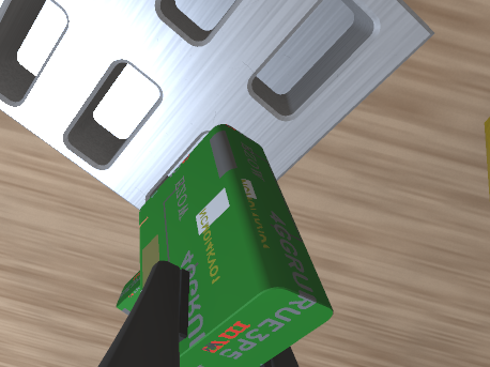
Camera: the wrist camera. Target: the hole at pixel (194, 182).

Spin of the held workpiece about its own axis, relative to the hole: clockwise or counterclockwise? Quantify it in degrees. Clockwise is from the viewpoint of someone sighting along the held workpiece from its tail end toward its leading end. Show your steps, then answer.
Across its leading end, its midline runs from (159, 225) to (245, 135)
Matched to the hole, that would run from (159, 225) to (245, 135)
So it's rolled about 0°
Final answer: 0°
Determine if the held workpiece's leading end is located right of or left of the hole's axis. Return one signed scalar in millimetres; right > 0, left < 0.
+2.0
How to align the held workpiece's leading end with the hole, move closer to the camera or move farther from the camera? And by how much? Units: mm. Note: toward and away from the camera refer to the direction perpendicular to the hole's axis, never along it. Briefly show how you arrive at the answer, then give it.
Leading end at (199, 183), hole at (194, 182)
Gap along the axis ≈ 41.5 mm
Pushed straight in, it lands at (210, 138)
Its miss has a component of 46.4 px closer to the camera
Scale that way ≈ 1.98 px/mm
Offset = 46.4 / 1.98 = 23.4 mm
Final answer: Farther, 23.4 mm
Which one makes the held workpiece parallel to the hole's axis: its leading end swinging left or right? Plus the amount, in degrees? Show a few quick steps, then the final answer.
Leading end at (199, 183)
50 mm back along its center line: (224, 312)
If it were straight, that would be at (173, 284)
The difference has a component of 59.0 px right
At about 4.13 px/mm, that's 59.0 / 4.13 = 14.3 mm
Its tail end leans asin(14.3 / 50) = 17° that way, so its leading end points left
Final answer: Right, 17°
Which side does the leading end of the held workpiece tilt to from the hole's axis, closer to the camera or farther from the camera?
Closer
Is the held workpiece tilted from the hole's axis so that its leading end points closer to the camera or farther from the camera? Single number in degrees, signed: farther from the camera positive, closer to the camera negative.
-9
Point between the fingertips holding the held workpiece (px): (219, 291)
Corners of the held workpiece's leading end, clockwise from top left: (220, 118), (268, 150), (182, 235), (134, 214)
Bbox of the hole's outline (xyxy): [144, 129, 247, 228]
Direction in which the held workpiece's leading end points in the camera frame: [-0.13, -0.61, 0.78]
